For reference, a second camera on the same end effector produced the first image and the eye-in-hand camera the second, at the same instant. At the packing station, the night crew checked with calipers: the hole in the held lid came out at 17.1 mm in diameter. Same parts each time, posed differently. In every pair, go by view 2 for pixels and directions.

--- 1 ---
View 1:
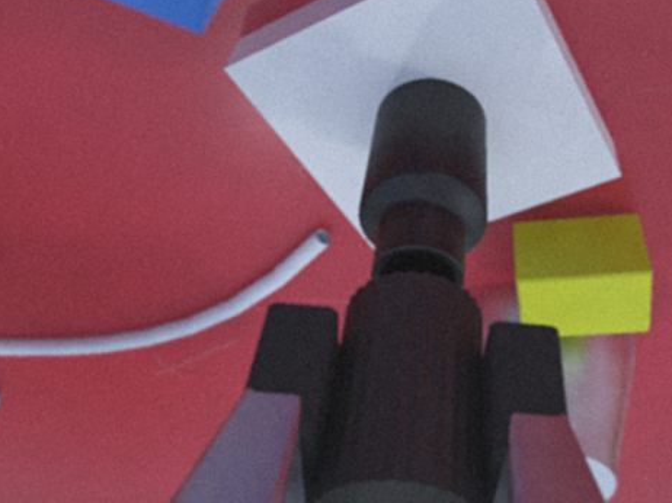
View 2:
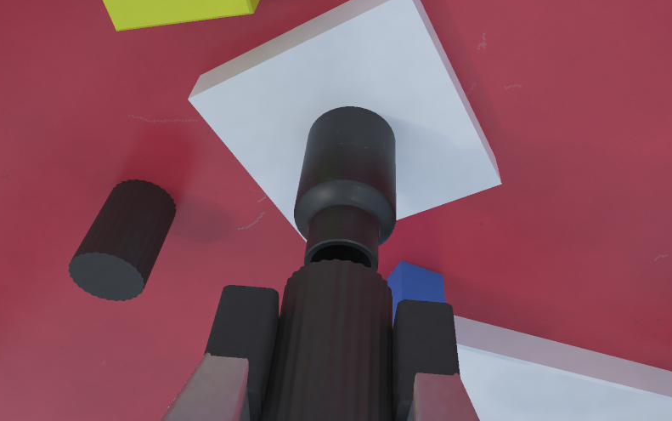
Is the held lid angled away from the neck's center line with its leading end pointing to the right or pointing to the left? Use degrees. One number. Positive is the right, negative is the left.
0
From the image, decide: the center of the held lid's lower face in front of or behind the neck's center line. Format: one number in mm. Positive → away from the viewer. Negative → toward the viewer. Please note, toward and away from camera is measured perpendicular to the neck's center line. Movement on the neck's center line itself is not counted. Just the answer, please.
0.0
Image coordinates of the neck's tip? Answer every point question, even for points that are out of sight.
(340, 265)

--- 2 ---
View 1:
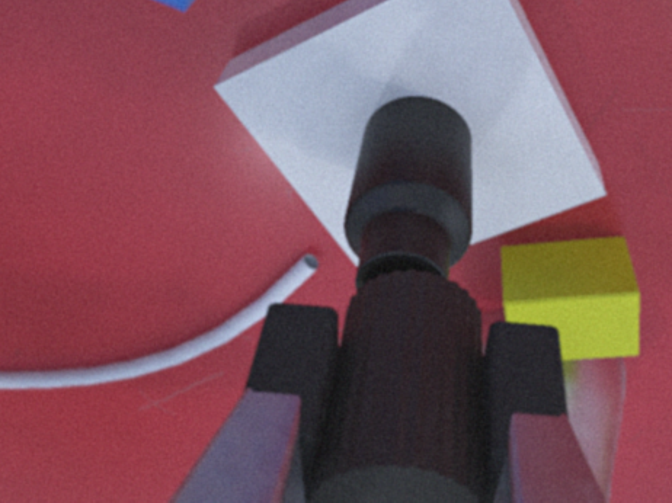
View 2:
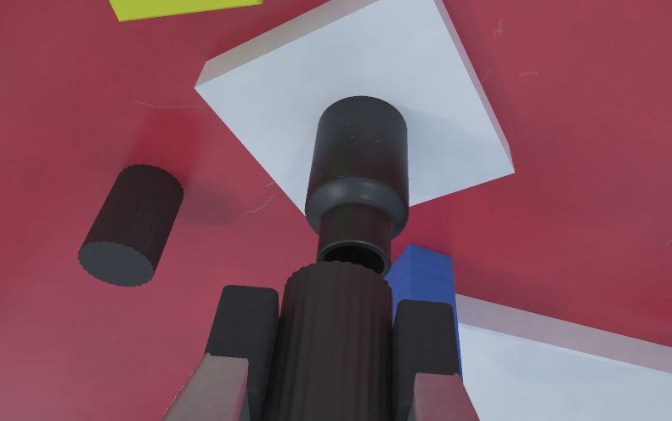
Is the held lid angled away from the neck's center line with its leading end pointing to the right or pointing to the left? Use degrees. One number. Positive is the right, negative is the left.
0
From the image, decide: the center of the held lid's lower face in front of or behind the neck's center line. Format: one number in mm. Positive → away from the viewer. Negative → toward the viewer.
0.4
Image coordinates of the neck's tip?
(353, 265)

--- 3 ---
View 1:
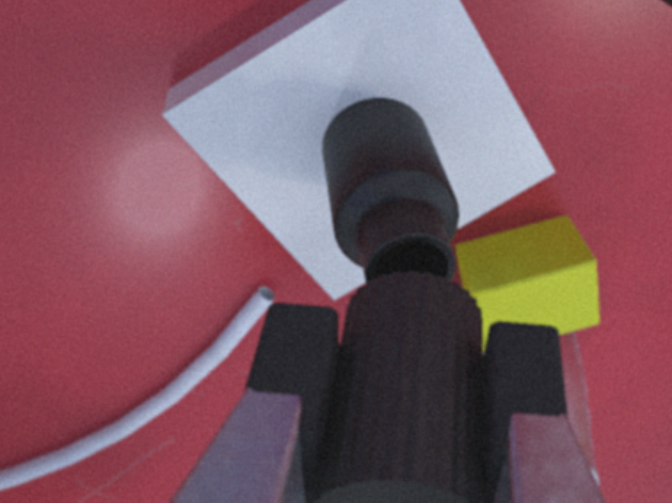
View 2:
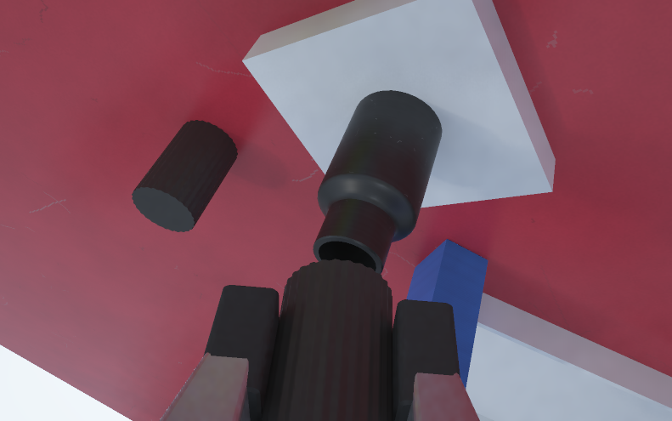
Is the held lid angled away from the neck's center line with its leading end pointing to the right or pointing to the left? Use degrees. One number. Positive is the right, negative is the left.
-12
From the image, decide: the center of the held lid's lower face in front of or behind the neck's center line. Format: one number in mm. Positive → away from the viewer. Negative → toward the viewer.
-1.5
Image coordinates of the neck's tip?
(347, 260)

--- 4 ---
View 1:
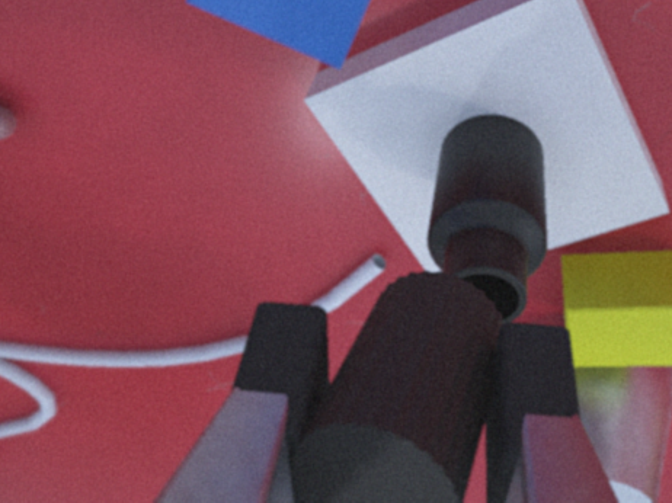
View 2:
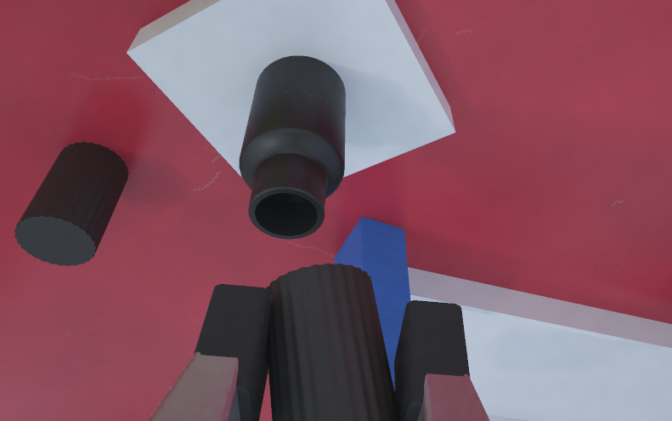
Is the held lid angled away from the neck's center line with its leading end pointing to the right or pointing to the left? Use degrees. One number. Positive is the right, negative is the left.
-11
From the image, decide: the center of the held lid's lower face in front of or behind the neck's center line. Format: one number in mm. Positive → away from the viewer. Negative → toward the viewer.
6.4
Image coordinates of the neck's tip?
(286, 215)
